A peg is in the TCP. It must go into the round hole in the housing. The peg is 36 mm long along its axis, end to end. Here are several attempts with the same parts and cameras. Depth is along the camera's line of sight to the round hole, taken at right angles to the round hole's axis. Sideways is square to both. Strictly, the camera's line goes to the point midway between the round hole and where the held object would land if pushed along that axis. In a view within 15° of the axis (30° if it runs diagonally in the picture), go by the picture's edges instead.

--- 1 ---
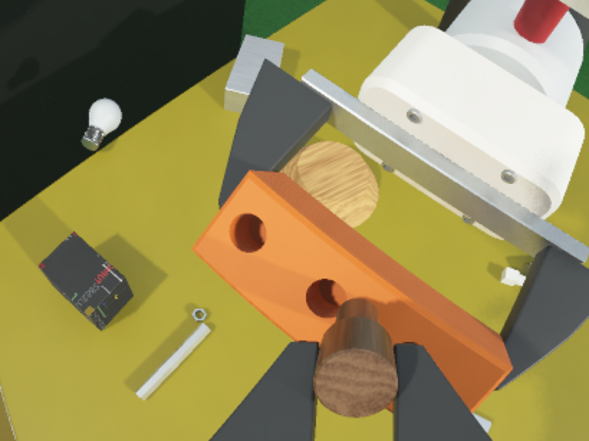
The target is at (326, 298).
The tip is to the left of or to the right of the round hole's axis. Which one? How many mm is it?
Right, 7.7 mm

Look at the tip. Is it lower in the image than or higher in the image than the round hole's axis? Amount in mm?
Lower, 3.5 mm

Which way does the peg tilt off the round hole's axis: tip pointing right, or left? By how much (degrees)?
Left, 9.2°

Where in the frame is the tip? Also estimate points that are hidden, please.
(357, 315)

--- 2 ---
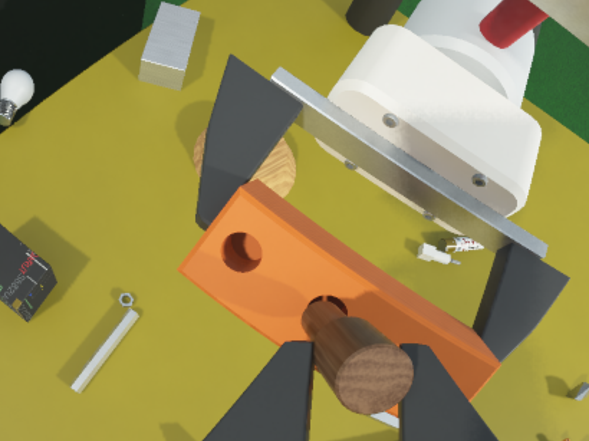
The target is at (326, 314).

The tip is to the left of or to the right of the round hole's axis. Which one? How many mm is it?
Left, 1.5 mm

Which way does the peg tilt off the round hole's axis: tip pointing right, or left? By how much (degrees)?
Left, 16.3°

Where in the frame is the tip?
(320, 318)

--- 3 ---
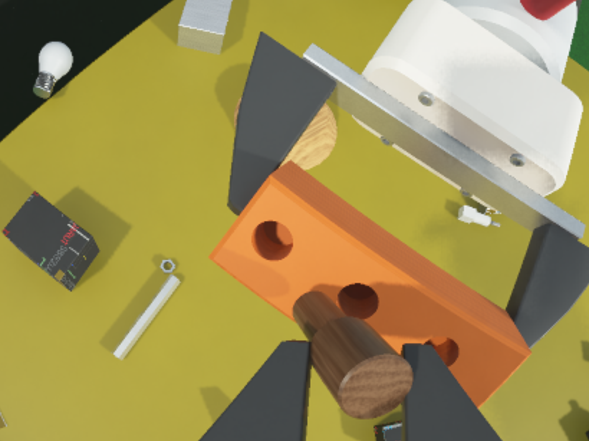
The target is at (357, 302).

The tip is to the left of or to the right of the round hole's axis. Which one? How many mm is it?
Left, 10.4 mm

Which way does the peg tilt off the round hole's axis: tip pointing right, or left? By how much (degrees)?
Left, 25.3°

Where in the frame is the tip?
(310, 307)

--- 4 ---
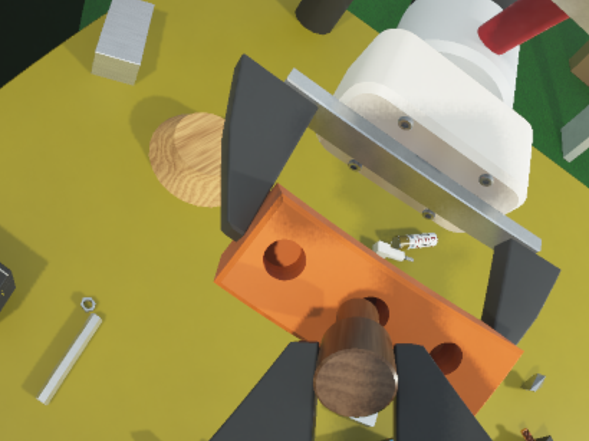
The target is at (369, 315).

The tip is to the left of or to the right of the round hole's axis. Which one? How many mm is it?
Left, 2.3 mm

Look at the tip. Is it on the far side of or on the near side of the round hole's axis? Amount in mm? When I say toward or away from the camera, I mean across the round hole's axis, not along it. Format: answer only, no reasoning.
Near side, 3.0 mm

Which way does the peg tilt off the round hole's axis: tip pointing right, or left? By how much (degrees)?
Right, 10.5°

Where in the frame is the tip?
(357, 315)

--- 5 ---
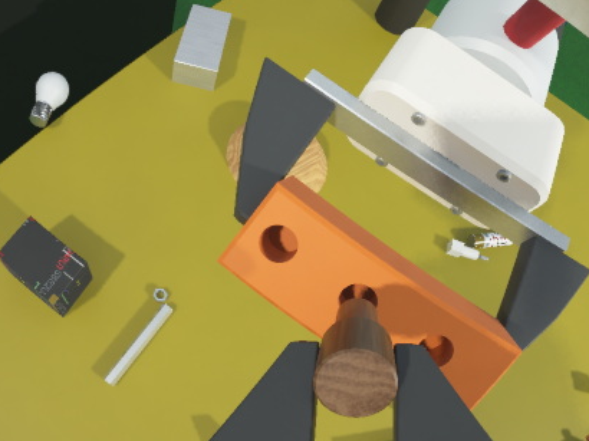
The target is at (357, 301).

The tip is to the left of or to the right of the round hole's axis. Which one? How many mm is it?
0.0 mm

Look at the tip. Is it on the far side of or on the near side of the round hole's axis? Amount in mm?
0.0 mm

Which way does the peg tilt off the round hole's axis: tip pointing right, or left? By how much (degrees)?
0.0°

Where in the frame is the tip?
(357, 315)

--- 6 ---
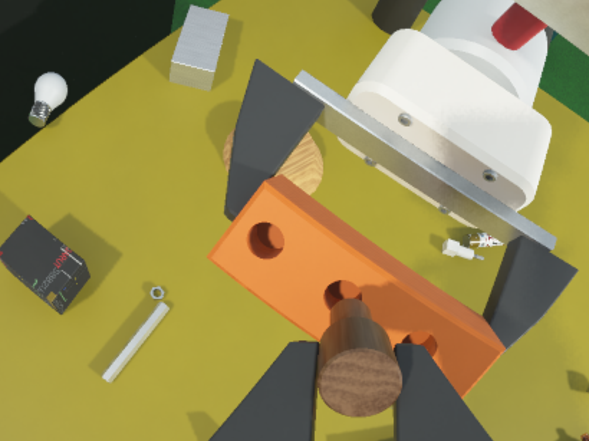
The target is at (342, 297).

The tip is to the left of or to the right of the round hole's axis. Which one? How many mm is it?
Right, 2.2 mm

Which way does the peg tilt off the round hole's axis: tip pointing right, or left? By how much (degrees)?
Left, 4.1°

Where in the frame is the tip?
(350, 315)

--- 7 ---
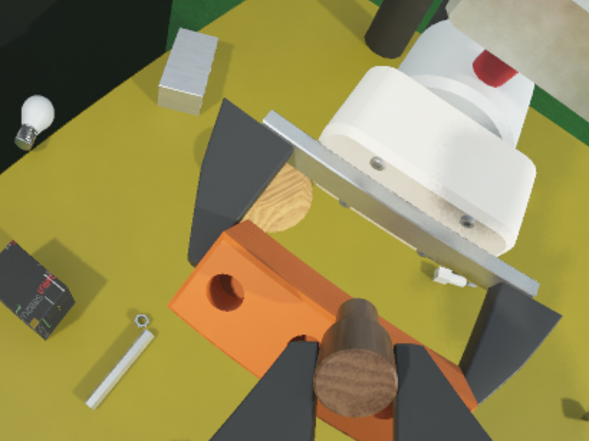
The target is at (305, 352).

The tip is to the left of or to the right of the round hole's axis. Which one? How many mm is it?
Right, 10.8 mm

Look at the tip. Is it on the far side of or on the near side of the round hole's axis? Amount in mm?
Near side, 14.5 mm

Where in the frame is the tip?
(357, 315)
